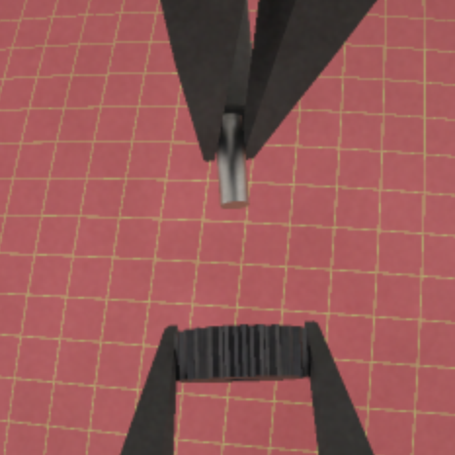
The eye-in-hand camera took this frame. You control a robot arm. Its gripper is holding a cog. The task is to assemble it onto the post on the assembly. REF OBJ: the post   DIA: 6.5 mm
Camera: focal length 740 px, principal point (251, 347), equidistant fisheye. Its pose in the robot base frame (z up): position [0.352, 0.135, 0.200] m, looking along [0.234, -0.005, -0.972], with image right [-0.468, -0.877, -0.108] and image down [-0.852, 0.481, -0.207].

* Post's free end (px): (234, 205)
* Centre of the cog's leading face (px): (241, 332)
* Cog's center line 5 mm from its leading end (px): (242, 356)
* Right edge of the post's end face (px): (249, 204)
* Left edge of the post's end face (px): (220, 206)
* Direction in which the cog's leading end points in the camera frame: [-0.03, -1.00, 0.08]
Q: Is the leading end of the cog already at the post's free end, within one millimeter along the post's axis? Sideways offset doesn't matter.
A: No
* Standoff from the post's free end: 29.1 mm
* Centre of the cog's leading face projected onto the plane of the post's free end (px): (231, 193)
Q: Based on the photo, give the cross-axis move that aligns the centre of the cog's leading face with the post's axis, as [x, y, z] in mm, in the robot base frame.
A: [1.4, -0.2, -9.6]
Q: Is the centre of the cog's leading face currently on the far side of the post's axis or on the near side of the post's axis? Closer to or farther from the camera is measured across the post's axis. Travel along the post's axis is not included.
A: Near side
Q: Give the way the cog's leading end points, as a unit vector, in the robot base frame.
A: [0.88, -0.45, 0.13]
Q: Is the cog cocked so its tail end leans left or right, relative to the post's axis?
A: Left
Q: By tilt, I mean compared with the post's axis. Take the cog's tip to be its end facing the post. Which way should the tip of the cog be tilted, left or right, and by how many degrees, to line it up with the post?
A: Left, 3 degrees
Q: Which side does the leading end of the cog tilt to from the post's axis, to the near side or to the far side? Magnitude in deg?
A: 0°
